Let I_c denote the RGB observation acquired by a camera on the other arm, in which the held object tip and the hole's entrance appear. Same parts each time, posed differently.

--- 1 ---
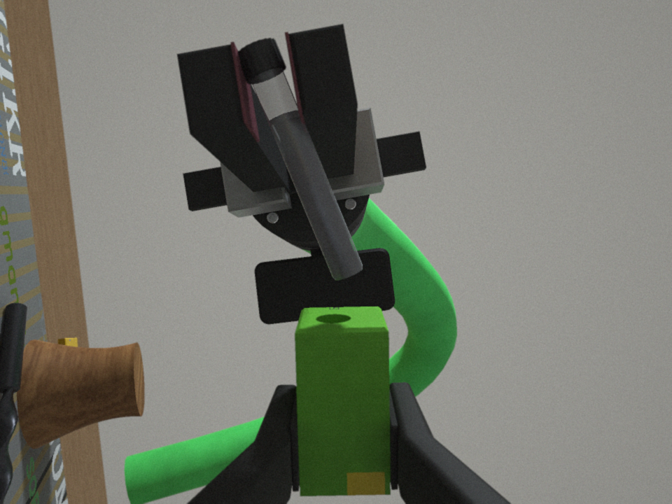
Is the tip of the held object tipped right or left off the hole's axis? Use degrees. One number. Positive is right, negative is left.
+21
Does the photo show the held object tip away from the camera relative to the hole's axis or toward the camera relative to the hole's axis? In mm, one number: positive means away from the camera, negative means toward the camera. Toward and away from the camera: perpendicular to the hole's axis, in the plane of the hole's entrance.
+1
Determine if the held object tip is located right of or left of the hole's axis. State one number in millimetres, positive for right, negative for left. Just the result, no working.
+4
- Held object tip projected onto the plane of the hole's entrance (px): [349, 317]
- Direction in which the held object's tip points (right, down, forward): [0.38, 0.92, 0.12]

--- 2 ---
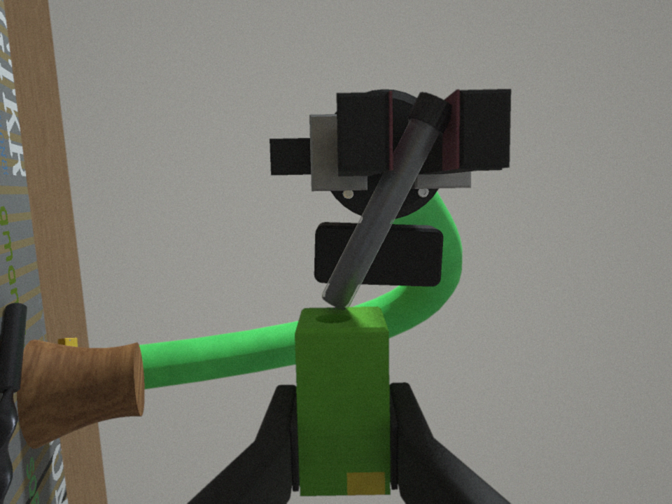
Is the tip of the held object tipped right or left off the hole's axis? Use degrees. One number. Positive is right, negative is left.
-28
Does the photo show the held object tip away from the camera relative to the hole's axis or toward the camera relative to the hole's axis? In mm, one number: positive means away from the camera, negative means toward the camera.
+9
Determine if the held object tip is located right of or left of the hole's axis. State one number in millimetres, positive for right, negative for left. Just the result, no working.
0
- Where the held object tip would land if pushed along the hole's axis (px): [334, 310]
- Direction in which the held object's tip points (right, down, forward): [-0.45, 0.89, 0.12]

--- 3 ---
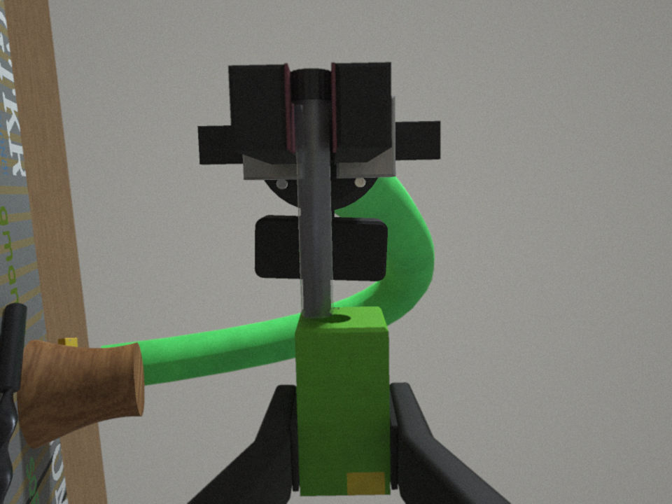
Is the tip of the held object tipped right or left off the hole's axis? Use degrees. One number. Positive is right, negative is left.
0
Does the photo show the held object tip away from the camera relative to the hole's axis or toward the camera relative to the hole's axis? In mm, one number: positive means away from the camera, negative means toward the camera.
0
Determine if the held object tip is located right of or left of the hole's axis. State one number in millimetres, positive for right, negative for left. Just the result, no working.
-4
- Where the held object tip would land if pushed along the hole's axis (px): [317, 318]
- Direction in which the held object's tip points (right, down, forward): [0.02, 0.99, 0.13]

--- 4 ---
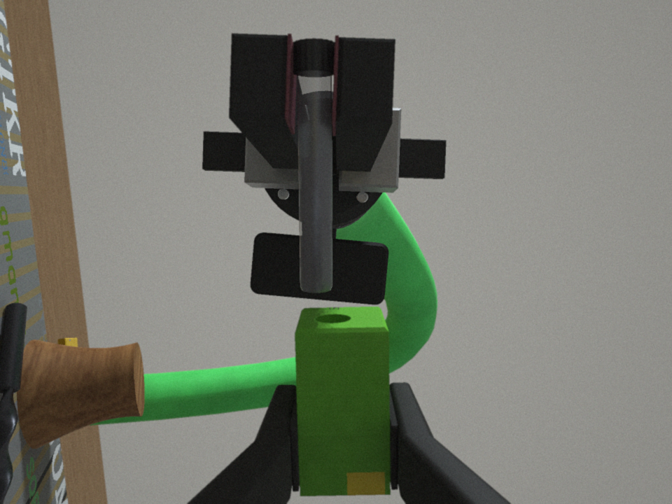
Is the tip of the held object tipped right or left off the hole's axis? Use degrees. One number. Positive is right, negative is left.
-1
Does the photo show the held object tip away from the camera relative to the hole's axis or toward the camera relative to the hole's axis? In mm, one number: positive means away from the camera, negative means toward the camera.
+1
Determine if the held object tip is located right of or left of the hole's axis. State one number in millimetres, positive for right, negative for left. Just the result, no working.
-4
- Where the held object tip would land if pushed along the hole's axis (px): [317, 318]
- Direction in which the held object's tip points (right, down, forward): [0.00, 0.99, 0.16]

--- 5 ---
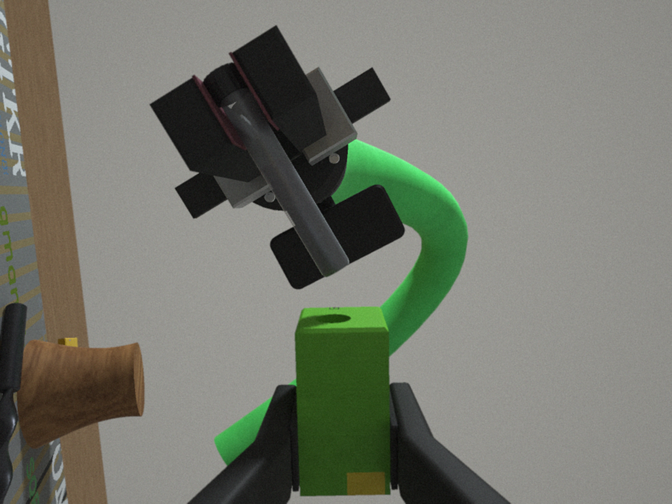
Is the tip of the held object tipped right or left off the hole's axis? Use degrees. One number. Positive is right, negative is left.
+29
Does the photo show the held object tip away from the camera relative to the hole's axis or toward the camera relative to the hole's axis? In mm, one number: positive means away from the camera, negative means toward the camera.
+8
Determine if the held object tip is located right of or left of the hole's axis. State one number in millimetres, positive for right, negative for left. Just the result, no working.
+1
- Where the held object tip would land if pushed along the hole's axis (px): [338, 310]
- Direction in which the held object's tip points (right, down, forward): [0.51, 0.86, 0.08]
